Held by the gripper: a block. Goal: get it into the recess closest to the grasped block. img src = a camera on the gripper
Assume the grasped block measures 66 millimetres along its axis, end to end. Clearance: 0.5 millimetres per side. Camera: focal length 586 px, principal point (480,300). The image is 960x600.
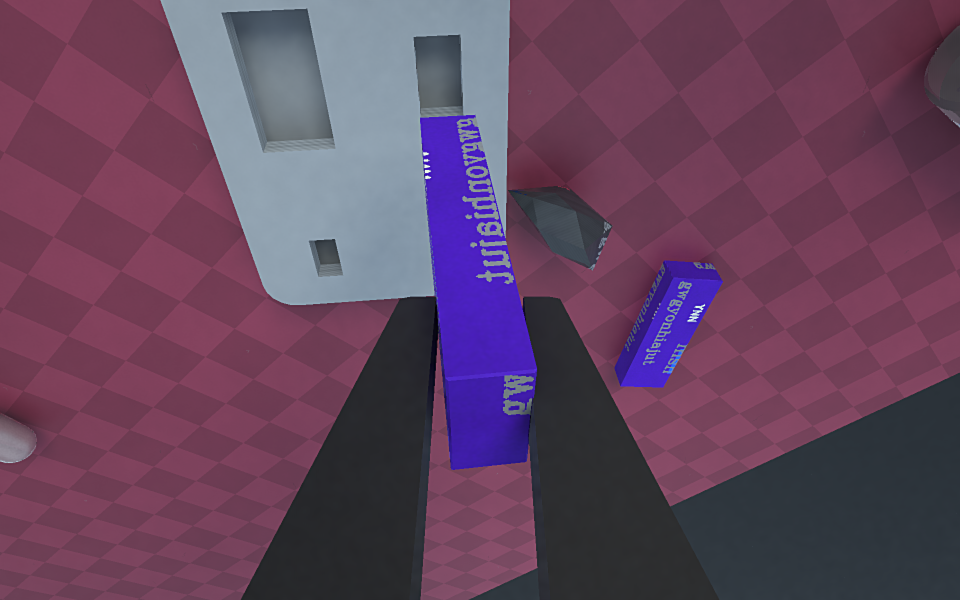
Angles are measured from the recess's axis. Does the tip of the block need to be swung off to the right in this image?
Yes.

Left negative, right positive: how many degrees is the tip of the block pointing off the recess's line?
-2°

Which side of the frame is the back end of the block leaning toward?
Right
